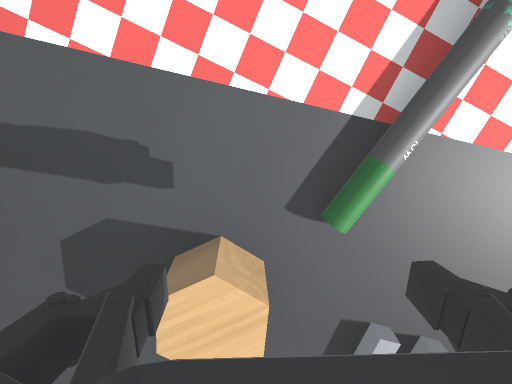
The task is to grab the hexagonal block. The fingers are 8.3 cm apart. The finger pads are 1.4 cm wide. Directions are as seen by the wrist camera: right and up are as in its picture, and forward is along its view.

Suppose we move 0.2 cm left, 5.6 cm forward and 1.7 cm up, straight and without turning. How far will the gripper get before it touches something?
About 5.0 cm

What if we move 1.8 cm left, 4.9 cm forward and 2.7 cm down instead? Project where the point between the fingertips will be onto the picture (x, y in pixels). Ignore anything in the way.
(243, 302)

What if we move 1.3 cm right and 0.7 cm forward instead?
(322, 274)

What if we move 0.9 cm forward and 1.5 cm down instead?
(286, 314)

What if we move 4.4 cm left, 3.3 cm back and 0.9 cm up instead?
(112, 283)
